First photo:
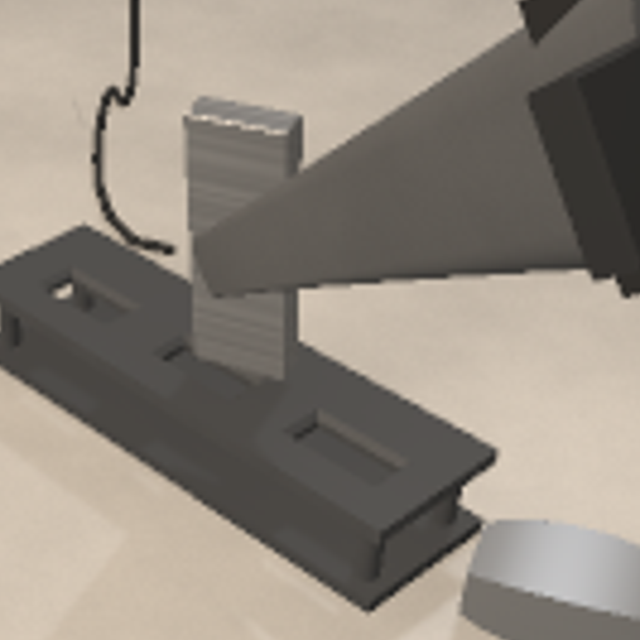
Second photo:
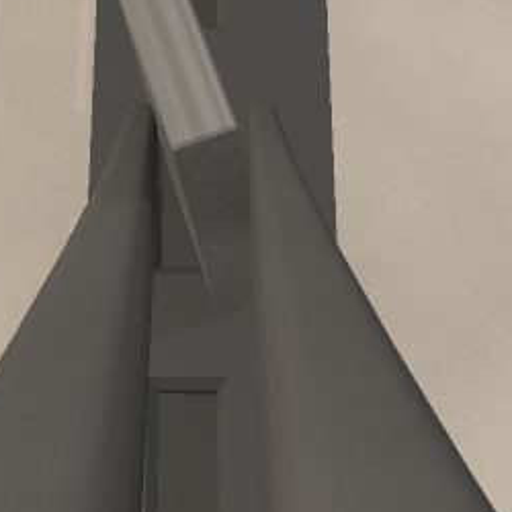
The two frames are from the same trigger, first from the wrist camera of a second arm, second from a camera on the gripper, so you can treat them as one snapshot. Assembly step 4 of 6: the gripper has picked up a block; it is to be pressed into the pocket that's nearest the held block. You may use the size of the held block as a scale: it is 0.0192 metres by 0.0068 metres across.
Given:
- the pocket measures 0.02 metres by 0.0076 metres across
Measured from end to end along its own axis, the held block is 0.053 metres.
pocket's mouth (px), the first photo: (207, 365)
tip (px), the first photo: (245, 360)
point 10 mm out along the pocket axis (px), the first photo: (208, 323)
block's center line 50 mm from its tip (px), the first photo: (242, 130)
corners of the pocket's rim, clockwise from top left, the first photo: (159, 352), (186, 337), (256, 378), (229, 394)
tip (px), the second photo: (217, 233)
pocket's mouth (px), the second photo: (189, 192)
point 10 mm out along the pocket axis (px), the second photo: (189, 164)
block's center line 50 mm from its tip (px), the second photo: (178, 68)
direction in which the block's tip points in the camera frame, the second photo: [0.09, 0.46, 0.88]
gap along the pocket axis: 2.8 mm
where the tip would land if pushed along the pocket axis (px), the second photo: (217, 241)
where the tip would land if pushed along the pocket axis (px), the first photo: (245, 372)
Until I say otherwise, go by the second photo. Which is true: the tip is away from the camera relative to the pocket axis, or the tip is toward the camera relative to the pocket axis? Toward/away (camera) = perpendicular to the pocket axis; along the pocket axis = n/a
toward
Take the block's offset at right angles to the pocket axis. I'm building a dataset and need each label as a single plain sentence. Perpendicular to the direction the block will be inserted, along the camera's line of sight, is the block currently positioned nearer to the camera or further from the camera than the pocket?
It is positioned nearer to the camera.
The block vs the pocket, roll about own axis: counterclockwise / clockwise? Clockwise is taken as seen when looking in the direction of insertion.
counterclockwise
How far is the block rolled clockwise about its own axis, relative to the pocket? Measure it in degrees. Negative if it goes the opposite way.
-18
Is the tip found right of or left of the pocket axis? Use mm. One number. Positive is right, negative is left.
3.8
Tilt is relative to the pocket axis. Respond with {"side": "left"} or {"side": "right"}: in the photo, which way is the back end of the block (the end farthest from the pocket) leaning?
{"side": "left"}
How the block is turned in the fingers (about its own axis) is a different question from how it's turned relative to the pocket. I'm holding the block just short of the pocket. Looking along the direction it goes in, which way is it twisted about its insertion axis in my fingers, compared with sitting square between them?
Counterclockwise
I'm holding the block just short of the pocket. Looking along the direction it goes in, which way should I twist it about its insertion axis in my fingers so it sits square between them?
Clockwise
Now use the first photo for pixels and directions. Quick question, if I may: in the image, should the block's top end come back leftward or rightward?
It should come back 3° rightward.
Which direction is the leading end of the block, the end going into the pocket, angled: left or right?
right
